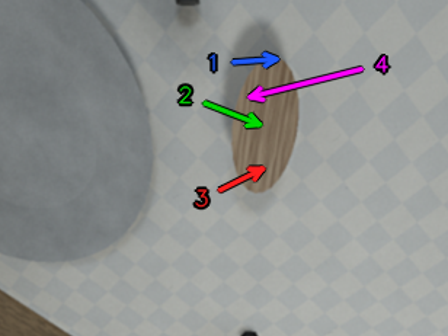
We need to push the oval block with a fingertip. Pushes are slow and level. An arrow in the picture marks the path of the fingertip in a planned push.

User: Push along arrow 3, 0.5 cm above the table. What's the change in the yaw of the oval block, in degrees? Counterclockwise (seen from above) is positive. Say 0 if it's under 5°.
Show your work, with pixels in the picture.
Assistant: The push goes from (220, 190) to (262, 168).
In the picture, it goes mostly right.
The center of mass is at (264, 127).
The push's line passes below the center of mass.
Pushing right, below the center of mass, turns it counterclockwise.
Answer: 23
